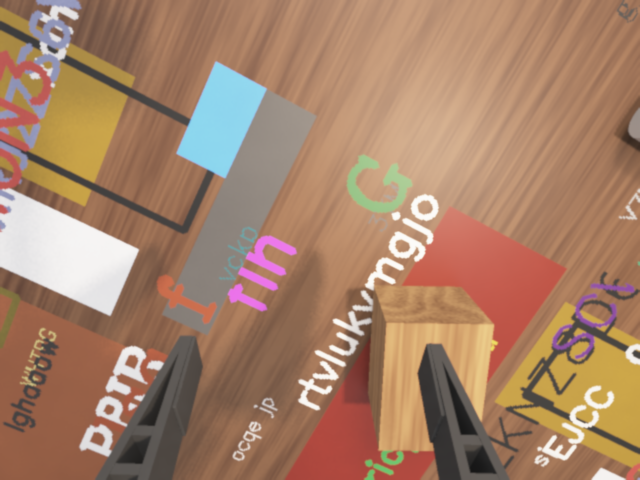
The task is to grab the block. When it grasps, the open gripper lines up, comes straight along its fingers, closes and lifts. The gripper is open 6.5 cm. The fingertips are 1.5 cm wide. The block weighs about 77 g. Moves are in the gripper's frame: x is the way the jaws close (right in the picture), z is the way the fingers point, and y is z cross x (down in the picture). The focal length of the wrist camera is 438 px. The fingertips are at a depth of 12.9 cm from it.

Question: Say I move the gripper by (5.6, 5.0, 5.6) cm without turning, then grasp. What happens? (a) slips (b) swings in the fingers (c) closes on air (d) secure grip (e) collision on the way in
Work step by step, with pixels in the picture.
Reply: Open fingertips: (362, 319) and (501, 323)
Their height above the table: 2.7 cm
Way in: clear.
The fingers overlap it by 2.3 cm from their tips.
Width at the pads: 4.5 cm
Once gripped, the pads press on it head-on.
Weight: about 77 g
Center of mass: (422, 363)
The pads can hold that.
Answer: d
